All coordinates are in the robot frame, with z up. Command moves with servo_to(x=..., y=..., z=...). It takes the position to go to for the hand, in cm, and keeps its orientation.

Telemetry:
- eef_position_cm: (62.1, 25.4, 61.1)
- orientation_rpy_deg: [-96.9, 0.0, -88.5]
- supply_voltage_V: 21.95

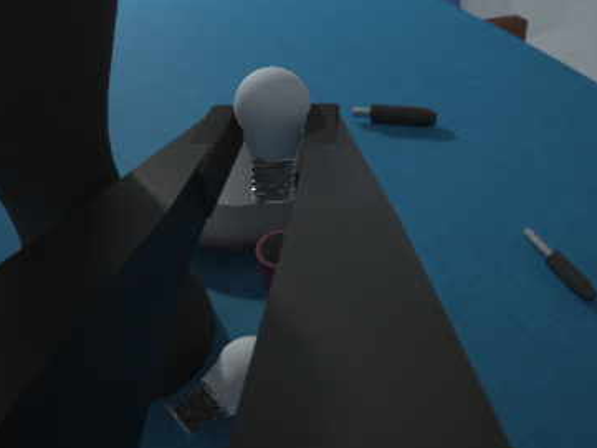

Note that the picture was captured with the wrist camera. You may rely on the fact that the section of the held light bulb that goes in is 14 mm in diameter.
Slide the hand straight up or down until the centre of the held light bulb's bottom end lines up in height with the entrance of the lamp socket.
servo_to(x=62.1, y=25.4, z=58.9)

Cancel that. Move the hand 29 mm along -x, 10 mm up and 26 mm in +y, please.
servo_to(x=59.2, y=28.0, z=62.1)
